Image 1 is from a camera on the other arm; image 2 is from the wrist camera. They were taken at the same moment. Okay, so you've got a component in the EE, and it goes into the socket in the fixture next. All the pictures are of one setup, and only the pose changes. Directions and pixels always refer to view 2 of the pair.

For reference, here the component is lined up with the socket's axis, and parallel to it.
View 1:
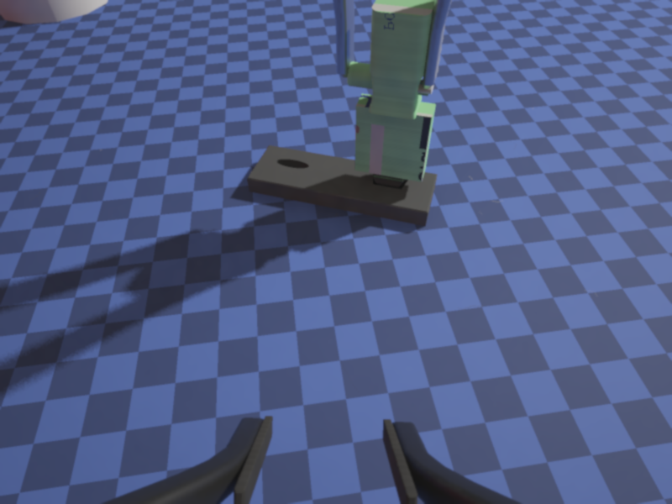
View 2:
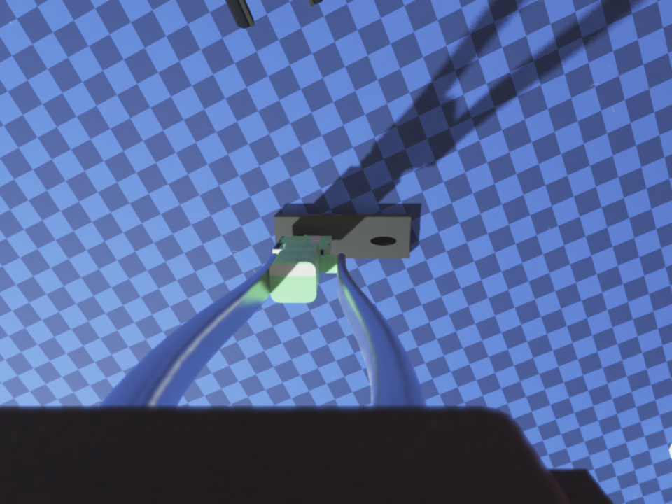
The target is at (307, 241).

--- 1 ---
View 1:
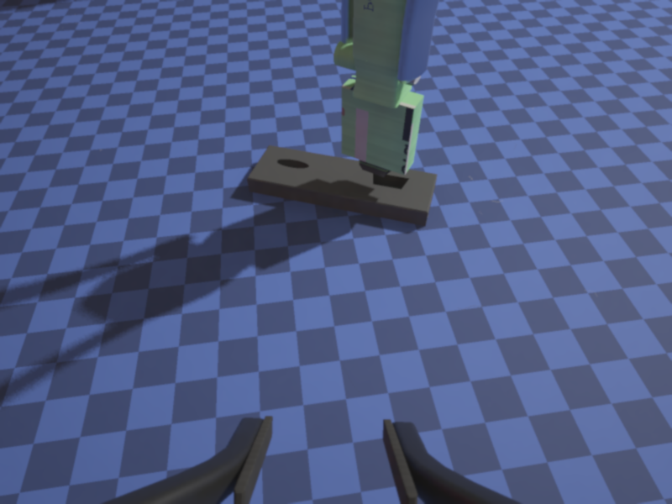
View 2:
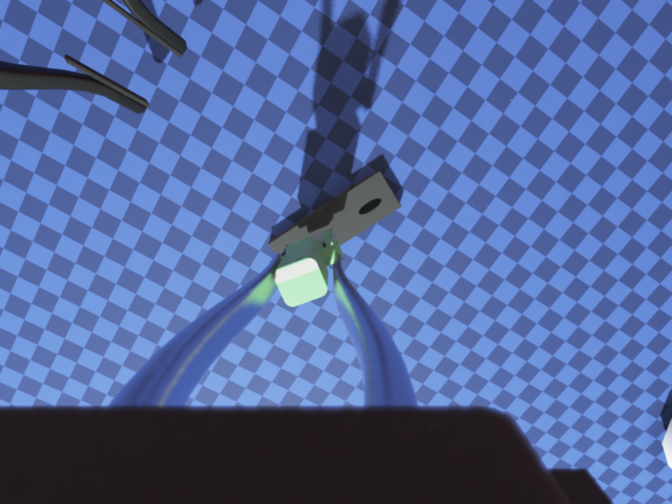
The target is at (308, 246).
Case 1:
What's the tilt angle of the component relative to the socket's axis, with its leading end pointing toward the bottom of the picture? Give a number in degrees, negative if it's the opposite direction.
1
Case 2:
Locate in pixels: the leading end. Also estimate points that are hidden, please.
(313, 241)
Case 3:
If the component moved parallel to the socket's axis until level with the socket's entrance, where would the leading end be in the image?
(313, 238)
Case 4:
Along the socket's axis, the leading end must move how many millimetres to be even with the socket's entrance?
7 mm

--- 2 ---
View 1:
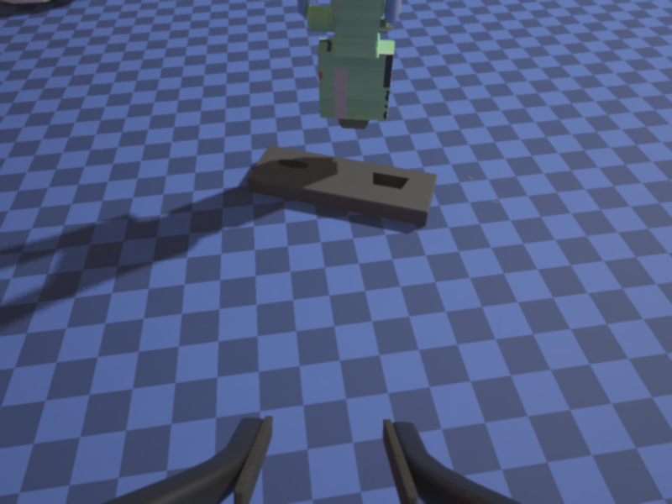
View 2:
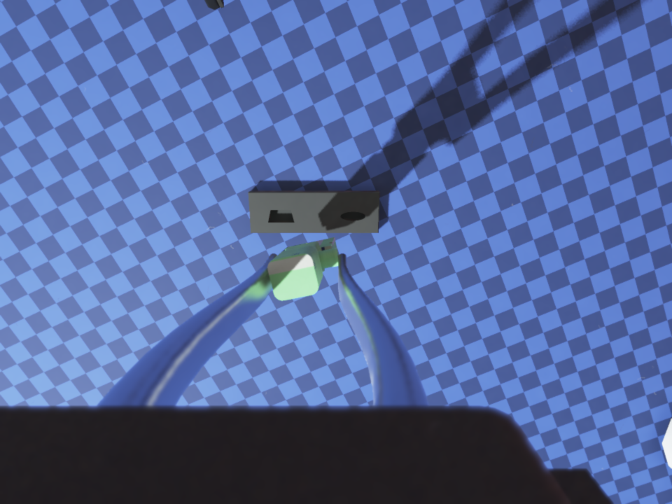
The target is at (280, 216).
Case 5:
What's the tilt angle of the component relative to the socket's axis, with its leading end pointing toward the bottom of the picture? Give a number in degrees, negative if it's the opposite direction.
5
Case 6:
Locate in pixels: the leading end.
(313, 248)
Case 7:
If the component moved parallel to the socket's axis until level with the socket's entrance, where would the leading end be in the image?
(314, 242)
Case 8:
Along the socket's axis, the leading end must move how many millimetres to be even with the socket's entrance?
13 mm

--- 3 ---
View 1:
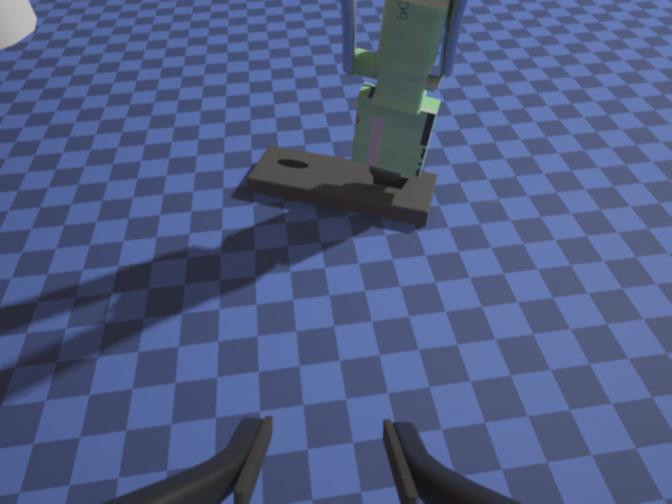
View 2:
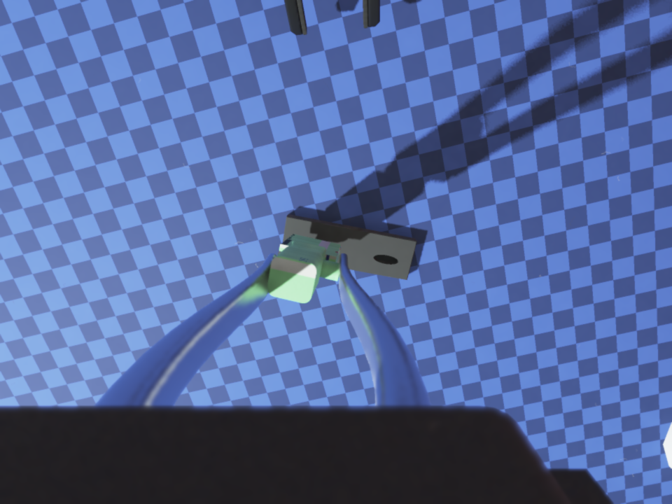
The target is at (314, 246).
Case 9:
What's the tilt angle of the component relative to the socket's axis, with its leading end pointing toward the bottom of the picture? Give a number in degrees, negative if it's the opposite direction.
3
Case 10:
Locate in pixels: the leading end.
(317, 244)
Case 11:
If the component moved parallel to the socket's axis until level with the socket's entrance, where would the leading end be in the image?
(317, 242)
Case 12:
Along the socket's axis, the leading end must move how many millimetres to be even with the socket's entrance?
5 mm
